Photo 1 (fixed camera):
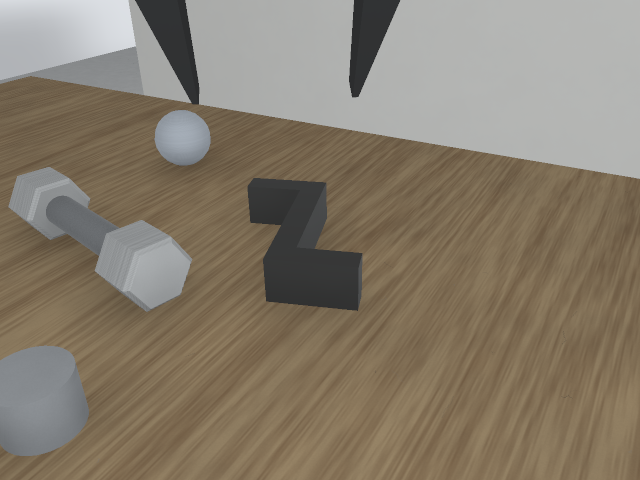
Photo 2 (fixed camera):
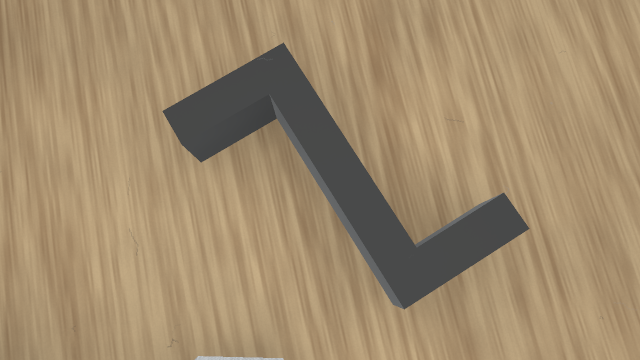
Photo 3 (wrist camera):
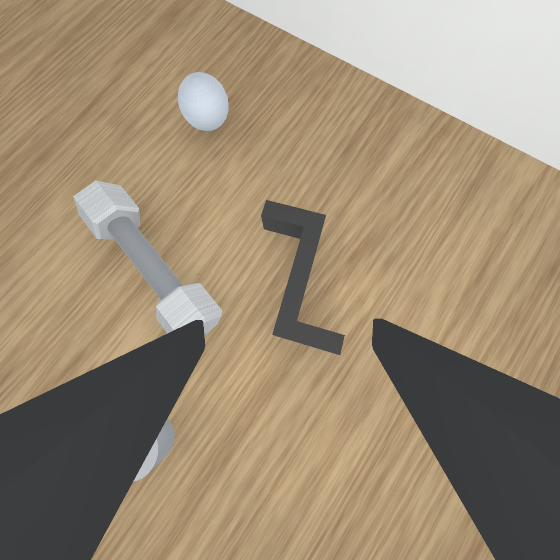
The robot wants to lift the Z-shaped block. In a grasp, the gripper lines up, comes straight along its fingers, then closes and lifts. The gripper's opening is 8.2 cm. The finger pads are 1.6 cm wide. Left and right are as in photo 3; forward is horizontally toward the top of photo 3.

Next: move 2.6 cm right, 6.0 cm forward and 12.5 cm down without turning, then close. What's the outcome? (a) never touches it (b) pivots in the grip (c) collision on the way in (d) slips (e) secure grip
e

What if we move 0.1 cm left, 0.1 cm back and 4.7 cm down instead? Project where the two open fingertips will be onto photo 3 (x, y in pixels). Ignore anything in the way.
[224, 337] and [348, 336]

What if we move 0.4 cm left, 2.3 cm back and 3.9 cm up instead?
[153, 399] and [403, 399]
